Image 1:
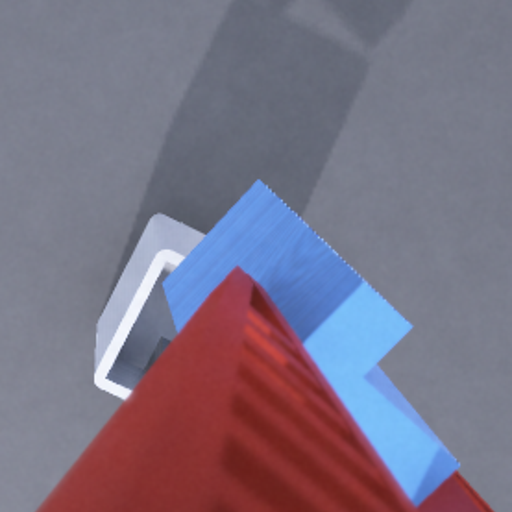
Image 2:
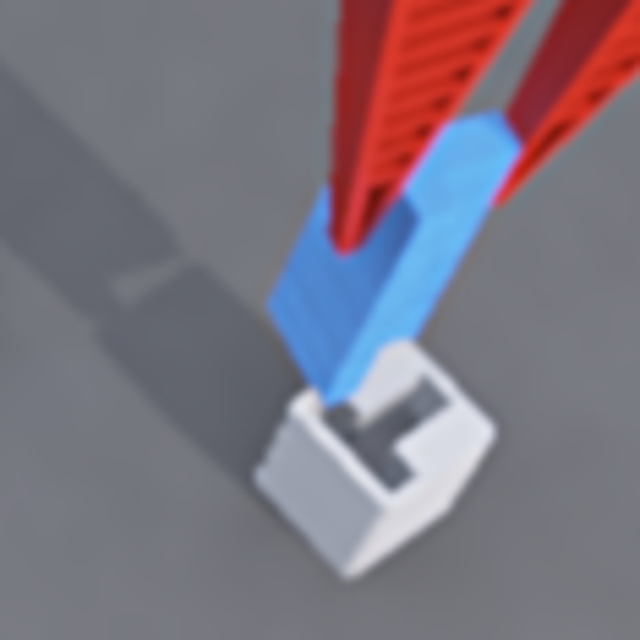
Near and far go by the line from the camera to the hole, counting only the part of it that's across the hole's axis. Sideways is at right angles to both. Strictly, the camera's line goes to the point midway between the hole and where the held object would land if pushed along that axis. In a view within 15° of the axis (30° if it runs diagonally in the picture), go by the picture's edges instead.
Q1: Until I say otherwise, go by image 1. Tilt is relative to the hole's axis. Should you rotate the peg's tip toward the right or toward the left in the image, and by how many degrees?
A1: Toward the right, 2°
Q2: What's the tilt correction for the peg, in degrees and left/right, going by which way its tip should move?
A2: 2° right
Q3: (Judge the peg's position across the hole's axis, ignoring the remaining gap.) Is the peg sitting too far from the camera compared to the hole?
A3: No
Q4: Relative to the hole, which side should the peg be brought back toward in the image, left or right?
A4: Left
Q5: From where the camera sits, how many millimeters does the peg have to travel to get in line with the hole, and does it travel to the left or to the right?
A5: 13.0 mm, to the left
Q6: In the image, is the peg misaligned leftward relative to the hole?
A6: No
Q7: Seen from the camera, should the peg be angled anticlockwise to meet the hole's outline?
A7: Yes
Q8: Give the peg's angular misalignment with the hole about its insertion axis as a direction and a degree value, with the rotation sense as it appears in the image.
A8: clockwise 16 deg
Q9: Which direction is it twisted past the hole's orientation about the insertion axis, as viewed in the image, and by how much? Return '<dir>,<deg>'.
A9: clockwise,16
